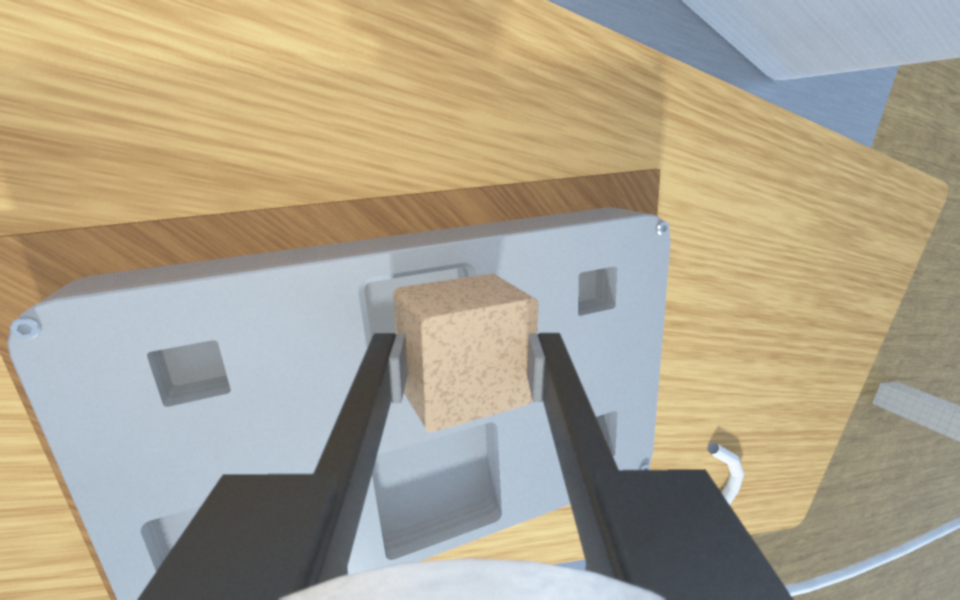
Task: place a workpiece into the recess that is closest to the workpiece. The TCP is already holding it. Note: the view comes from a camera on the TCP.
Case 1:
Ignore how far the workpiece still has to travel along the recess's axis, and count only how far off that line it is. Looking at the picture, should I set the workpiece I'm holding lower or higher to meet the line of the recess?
lower

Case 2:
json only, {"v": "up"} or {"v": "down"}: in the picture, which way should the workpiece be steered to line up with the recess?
{"v": "down"}

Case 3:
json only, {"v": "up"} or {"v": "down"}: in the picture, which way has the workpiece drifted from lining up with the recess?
{"v": "up"}

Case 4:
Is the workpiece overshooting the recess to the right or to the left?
right

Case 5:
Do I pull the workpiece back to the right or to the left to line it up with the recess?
left

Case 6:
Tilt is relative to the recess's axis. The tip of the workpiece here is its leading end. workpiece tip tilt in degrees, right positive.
-4

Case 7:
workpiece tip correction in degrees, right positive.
4

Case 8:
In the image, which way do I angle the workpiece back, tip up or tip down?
Tip down

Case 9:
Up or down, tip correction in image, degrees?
Down 3°

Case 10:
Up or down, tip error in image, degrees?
Up 3°

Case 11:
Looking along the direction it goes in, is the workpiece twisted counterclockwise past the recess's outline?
No.
